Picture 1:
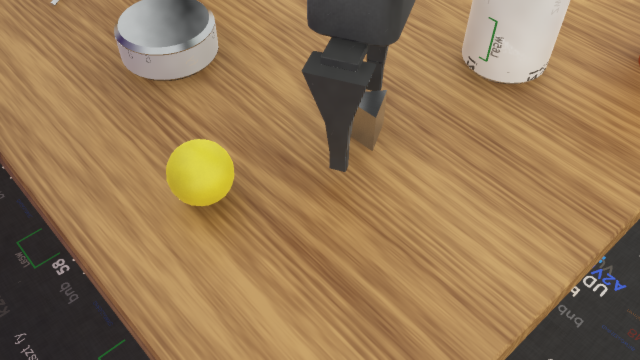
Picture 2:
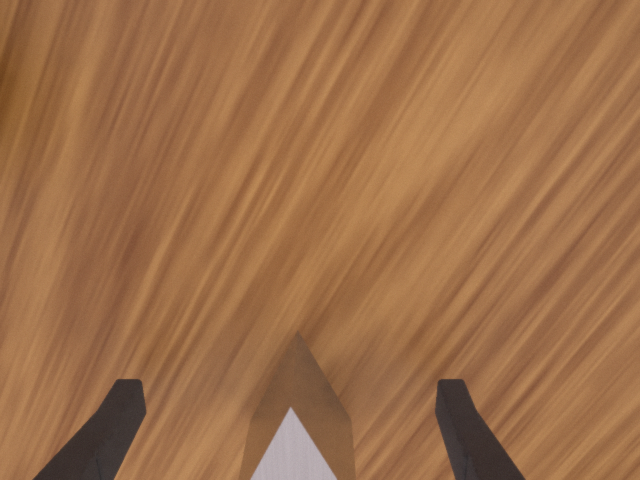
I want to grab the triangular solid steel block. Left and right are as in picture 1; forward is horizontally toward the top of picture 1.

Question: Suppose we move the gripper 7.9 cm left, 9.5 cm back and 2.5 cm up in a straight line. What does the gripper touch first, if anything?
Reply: The triangular solid steel block
